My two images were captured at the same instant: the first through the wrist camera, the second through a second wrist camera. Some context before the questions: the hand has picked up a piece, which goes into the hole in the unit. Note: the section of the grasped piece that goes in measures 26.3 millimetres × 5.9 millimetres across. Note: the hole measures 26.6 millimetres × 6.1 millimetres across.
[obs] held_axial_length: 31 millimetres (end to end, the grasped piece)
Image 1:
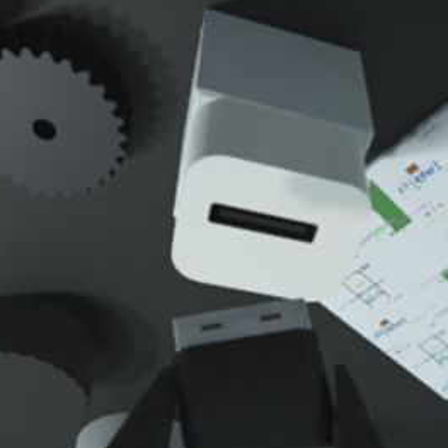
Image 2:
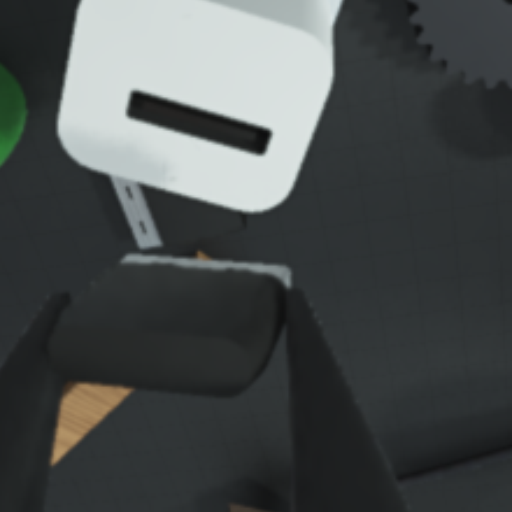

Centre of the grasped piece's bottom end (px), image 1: (239,313)
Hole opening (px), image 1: (263,223)
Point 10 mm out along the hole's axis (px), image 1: (263,250)
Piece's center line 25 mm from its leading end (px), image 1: (259,430)
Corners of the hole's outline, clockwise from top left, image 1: (211,201), (320,225), (312,244), (206,222)
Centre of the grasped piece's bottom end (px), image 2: (206,277)
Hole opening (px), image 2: (199,123)
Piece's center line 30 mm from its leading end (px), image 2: (150,357)
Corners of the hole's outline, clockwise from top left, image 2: (131,87), (274,129), (264,157), (124,117)
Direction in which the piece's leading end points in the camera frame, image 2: [0.19, -0.39, 0.90]
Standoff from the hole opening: 0.037 m
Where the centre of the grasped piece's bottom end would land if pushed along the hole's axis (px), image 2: (224,155)
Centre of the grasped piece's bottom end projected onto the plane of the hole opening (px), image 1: (243,201)
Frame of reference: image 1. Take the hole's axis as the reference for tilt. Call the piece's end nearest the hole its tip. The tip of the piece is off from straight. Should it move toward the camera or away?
away
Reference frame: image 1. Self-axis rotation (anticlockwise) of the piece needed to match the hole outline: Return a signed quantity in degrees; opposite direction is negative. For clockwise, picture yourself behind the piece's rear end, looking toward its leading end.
-18
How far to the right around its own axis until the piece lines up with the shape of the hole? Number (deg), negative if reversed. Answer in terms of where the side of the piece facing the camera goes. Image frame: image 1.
+18
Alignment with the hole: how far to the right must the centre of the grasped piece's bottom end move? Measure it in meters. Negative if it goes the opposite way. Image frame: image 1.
+0.005
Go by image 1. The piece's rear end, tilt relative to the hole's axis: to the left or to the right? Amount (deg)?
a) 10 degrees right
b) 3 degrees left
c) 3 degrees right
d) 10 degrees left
a
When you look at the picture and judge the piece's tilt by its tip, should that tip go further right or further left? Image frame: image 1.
The tip should go further right.
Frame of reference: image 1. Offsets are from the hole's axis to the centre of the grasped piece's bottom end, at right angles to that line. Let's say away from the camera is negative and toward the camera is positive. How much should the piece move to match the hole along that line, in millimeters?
-6 mm
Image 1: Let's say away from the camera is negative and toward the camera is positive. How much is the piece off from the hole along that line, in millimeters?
+6 mm
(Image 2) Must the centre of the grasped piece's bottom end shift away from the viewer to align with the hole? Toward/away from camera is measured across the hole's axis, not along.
No
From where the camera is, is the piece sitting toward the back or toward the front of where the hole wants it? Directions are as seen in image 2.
back
